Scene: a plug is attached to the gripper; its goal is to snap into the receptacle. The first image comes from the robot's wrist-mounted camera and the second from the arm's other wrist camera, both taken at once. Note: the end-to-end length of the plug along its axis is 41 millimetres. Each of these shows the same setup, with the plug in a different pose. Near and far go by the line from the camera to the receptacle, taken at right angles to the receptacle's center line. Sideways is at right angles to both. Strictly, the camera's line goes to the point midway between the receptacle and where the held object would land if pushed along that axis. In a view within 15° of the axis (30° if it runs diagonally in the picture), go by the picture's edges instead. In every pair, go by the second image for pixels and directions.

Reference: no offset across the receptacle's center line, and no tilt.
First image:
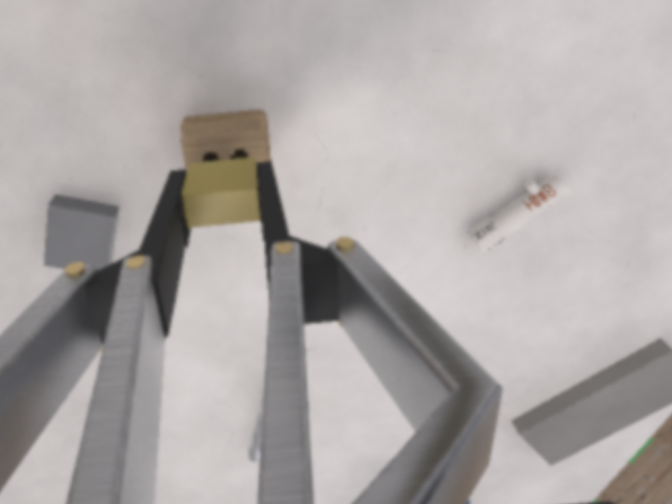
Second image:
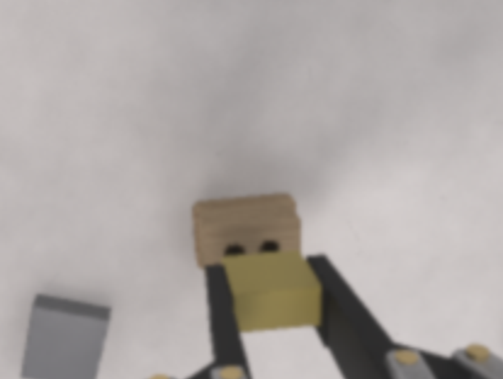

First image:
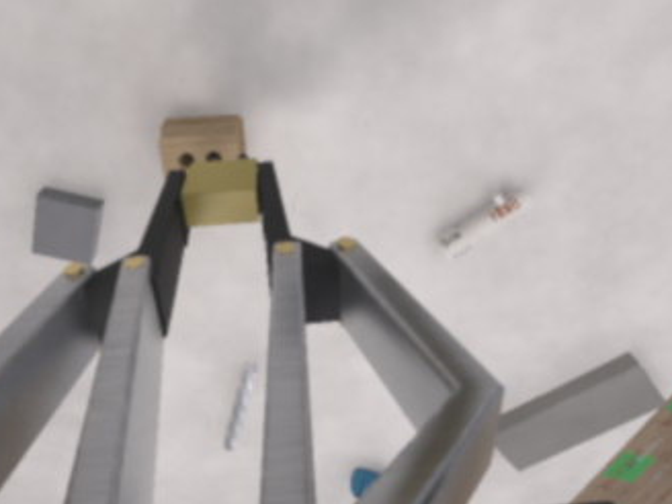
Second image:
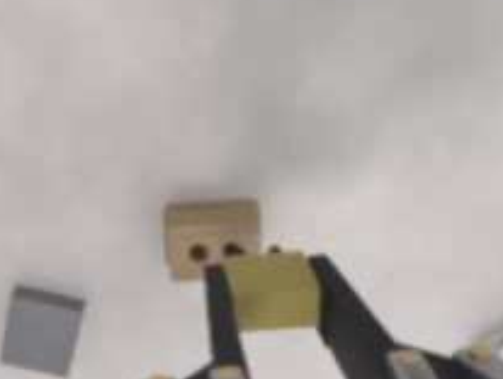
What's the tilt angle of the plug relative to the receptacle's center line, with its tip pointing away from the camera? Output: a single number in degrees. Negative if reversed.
0
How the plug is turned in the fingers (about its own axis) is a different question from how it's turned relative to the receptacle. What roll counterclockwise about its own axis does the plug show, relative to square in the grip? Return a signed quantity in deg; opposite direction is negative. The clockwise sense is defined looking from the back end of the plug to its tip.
0
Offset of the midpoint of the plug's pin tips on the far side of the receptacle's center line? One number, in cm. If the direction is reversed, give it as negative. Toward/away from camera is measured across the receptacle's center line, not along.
-0.23
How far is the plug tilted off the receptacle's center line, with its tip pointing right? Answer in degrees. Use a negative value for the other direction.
0
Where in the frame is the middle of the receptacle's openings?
(215, 253)
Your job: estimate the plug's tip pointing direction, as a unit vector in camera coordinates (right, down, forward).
[-0.01, -0.44, 0.90]
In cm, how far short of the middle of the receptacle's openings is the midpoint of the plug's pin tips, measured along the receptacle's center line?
1.30 cm
